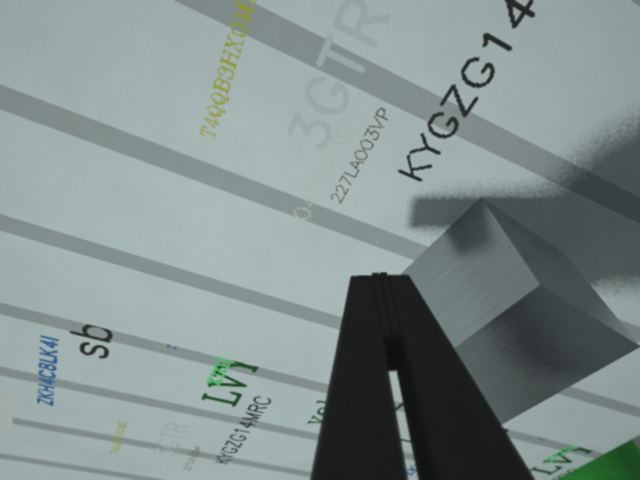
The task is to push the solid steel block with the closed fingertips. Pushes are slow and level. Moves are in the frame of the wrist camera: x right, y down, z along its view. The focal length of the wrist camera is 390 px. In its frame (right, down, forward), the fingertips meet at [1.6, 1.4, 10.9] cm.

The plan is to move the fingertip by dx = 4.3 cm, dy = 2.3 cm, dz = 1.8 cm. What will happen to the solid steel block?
It slides along with almost no turn.
